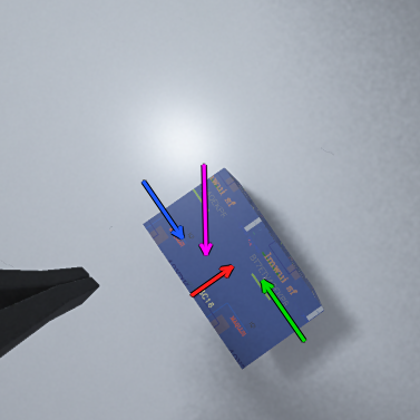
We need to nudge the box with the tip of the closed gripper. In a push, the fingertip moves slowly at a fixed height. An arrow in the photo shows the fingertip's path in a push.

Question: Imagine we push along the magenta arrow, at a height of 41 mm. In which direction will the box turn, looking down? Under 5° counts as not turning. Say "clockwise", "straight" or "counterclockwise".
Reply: counterclockwise

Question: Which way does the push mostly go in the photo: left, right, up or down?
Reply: down
